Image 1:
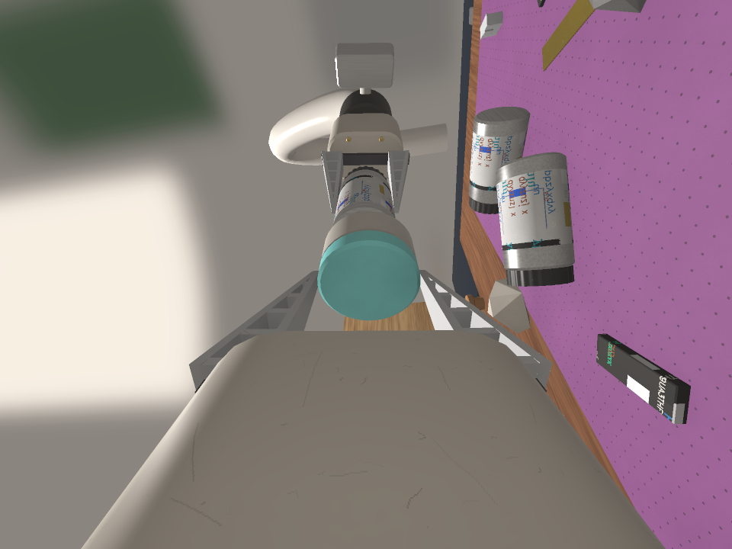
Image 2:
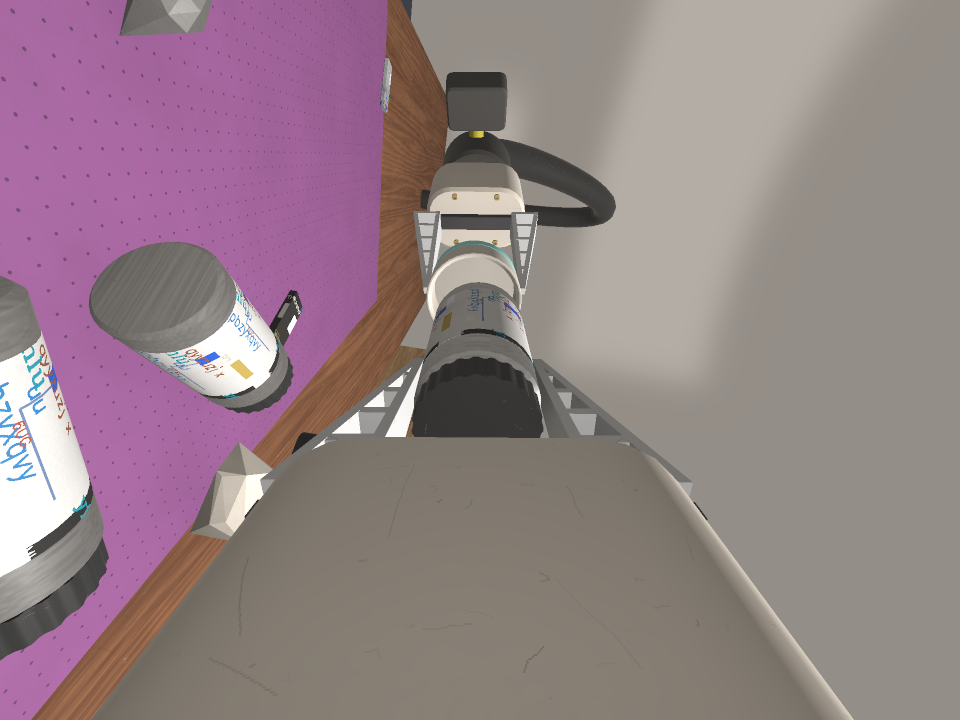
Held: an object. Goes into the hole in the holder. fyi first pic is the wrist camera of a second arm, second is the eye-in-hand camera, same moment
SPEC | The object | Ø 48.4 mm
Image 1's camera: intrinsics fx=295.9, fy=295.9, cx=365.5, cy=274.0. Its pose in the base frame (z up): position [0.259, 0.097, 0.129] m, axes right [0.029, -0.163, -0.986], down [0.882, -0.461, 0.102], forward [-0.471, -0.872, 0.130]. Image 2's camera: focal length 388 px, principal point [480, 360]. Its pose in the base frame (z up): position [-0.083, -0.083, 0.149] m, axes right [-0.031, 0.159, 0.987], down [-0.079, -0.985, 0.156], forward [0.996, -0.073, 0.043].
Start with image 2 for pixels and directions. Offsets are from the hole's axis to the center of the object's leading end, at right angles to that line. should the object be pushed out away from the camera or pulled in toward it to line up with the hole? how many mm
pulled in toward the camera, 4 mm
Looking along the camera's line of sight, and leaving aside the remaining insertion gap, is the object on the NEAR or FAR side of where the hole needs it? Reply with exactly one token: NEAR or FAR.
FAR
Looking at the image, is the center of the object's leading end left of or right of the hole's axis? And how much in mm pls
right, 3 mm
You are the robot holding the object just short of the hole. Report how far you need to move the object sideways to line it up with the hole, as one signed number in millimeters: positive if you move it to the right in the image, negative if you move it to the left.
-3 mm
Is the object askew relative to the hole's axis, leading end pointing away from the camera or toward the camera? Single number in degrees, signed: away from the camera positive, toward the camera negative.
0.0
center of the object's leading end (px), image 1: [364, 239]
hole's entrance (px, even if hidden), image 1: [368, 251]
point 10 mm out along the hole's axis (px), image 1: [368, 243]
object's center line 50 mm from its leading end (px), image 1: [365, 209]
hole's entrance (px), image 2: [473, 301]
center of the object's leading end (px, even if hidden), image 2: [478, 323]
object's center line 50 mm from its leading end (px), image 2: [477, 367]
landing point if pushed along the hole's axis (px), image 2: [478, 307]
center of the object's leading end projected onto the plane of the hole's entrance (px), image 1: [364, 257]
